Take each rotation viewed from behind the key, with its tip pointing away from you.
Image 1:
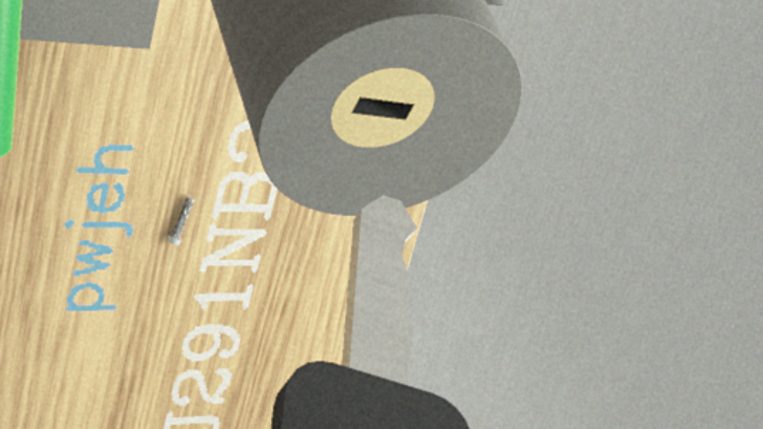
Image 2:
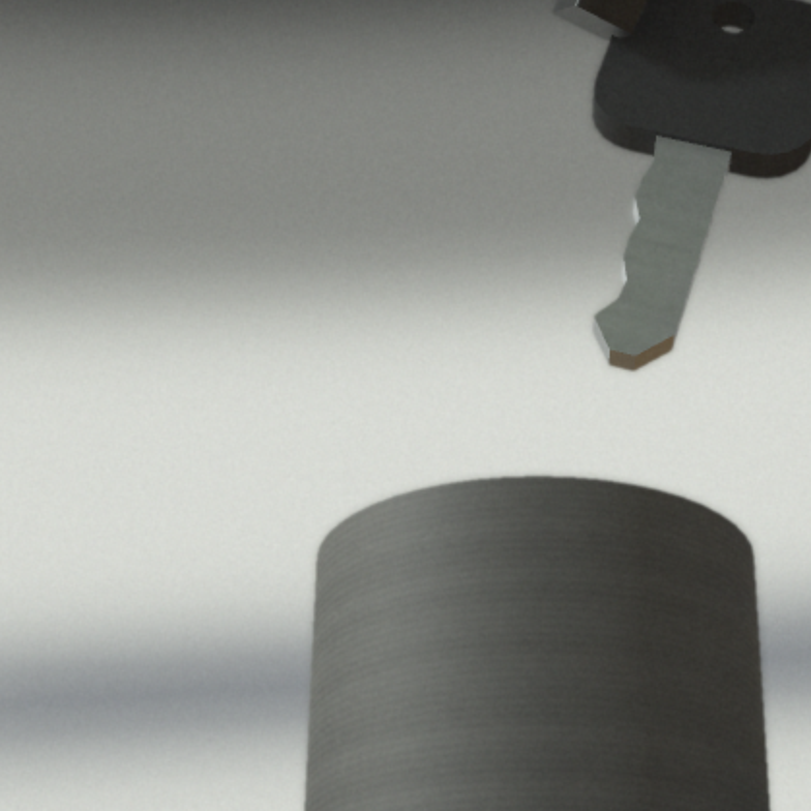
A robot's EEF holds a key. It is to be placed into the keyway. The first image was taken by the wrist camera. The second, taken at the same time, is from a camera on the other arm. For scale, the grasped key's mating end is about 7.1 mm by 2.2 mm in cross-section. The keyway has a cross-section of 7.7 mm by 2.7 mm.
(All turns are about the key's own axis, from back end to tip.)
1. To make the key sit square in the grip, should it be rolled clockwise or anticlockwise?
Anticlockwise
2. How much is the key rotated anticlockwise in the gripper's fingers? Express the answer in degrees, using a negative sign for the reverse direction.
-24
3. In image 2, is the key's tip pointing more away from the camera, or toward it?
Toward
